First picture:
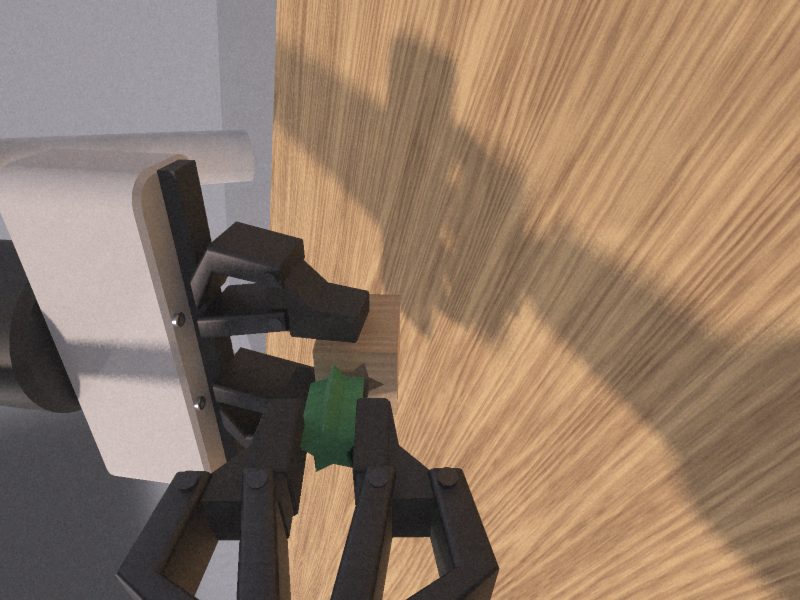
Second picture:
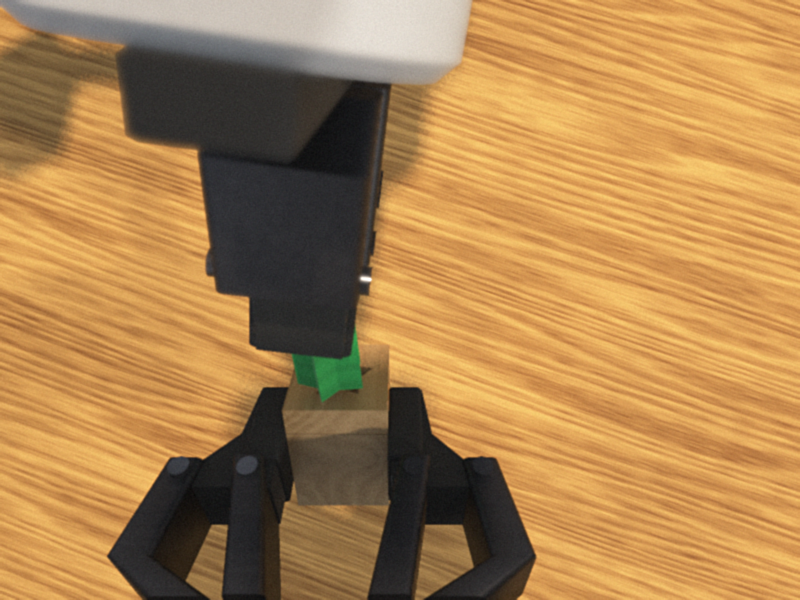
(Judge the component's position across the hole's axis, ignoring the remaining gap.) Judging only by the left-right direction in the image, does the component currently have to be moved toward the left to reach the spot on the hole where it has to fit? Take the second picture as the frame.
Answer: No
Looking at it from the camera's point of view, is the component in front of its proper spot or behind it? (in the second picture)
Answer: front
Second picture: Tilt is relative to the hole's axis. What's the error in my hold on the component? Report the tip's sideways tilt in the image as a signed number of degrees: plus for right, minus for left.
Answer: 4°
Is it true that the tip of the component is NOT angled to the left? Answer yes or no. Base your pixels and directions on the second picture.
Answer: yes
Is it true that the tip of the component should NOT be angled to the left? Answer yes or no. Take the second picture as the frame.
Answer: no
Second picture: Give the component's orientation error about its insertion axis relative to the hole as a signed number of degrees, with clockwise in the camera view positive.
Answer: -25°
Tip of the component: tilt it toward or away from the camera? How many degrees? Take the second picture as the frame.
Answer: Away, 3°
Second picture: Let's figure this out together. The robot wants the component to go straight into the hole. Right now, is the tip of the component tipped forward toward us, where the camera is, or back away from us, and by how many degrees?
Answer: Forward toward us, 3 degrees.
